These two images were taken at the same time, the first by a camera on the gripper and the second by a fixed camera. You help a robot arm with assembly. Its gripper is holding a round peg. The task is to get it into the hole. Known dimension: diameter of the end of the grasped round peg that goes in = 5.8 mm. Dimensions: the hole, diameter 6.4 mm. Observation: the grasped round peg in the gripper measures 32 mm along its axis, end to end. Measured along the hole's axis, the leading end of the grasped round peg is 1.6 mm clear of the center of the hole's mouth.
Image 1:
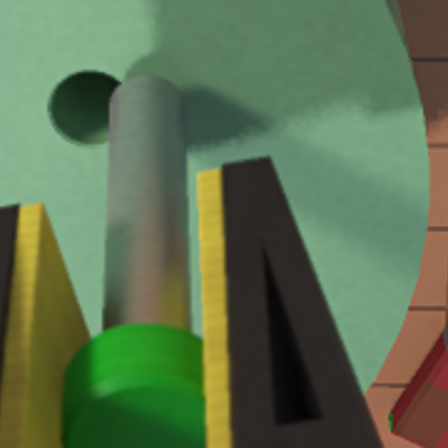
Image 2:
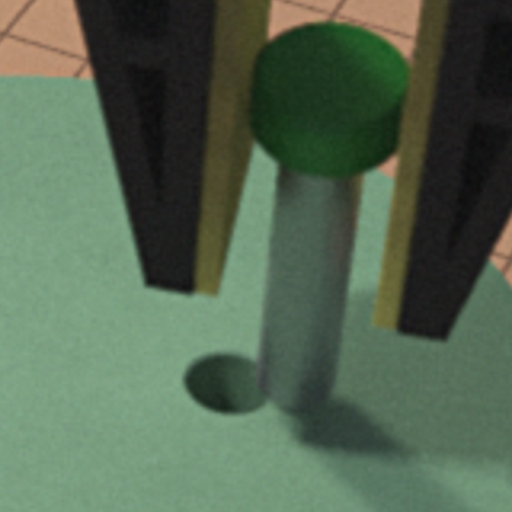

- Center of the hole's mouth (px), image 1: [91, 109]
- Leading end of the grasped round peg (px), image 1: [147, 106]
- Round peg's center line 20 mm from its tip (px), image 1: [147, 296]
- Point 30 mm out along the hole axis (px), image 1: [49, 350]
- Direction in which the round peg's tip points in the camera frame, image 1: [0.00, -0.45, 0.89]
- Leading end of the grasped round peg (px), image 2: [295, 376]
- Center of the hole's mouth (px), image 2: [230, 382]
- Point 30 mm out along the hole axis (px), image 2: [266, 51]
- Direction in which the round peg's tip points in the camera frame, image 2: [0.04, 0.66, 0.75]
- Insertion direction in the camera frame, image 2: [0.01, 0.78, 0.63]
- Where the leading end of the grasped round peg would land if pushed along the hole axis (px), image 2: [293, 392]
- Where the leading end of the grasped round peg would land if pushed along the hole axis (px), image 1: [148, 96]

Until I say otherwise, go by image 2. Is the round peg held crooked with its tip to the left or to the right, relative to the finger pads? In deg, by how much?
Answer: 0 deg

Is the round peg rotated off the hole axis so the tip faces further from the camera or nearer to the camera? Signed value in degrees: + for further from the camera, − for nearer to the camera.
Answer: 10

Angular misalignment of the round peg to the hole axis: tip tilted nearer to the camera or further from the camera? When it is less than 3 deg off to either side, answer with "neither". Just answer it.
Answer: Further
